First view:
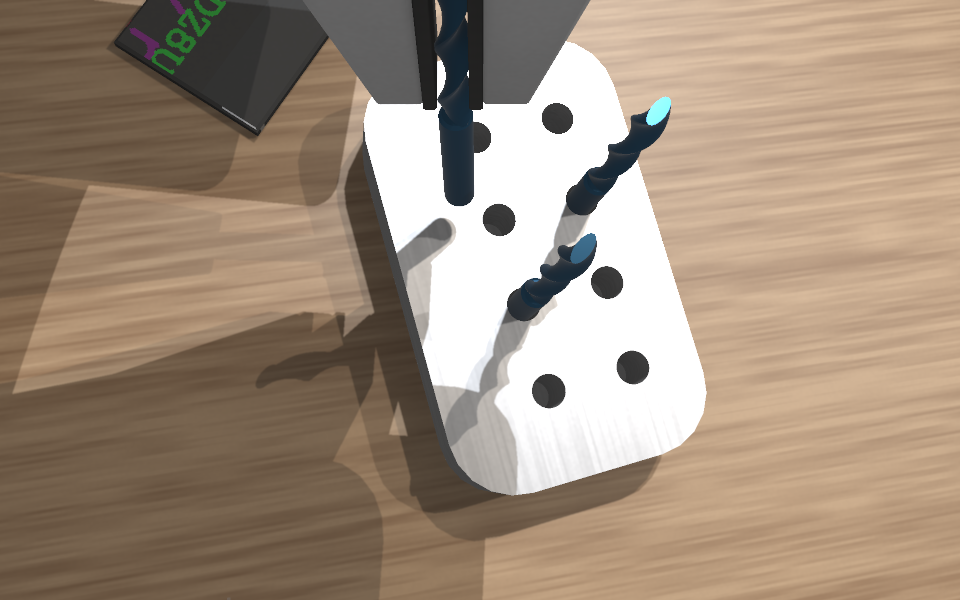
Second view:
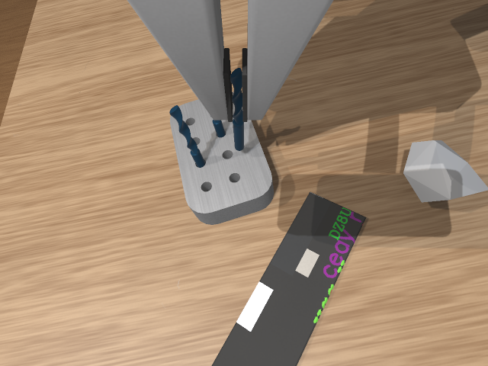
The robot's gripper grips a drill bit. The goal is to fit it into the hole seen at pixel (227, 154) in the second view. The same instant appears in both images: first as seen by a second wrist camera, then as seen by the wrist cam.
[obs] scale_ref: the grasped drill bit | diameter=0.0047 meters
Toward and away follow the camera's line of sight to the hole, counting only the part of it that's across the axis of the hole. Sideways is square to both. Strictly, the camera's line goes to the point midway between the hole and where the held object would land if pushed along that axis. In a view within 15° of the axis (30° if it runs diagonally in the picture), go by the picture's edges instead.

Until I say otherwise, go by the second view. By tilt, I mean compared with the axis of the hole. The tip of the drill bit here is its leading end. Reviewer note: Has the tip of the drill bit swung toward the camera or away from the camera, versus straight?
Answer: The tip has swung 11° away from the camera.
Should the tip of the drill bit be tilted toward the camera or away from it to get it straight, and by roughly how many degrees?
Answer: Toward the camera, 11°
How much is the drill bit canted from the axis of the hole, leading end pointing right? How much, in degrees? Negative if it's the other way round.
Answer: -5
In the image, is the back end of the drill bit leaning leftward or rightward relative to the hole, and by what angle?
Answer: Rightward, 5°
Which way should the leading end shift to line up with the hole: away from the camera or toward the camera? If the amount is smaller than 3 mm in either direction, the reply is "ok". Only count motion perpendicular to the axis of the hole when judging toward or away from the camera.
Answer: away
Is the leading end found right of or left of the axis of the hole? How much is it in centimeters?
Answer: right, 0.69 cm
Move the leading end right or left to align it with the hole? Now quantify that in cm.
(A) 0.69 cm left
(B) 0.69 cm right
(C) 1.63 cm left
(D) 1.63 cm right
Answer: A
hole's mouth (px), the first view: [499, 219]
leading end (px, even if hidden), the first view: [459, 194]
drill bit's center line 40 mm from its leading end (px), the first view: [452, 49]
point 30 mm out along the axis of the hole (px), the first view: [532, 164]
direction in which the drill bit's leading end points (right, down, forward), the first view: [0.00, 0.33, 0.94]
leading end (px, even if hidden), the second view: [239, 146]
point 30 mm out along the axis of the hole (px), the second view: [214, 117]
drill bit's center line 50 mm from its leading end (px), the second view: [236, 83]
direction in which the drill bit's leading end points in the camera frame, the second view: [0.00, 0.33, 0.94]
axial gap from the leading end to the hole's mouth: 0.85 cm
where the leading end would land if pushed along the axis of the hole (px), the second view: [241, 156]
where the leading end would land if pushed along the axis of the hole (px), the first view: [453, 208]
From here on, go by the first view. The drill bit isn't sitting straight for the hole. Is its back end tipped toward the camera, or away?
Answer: Away
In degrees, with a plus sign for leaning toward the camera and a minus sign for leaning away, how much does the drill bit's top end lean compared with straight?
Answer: -5°
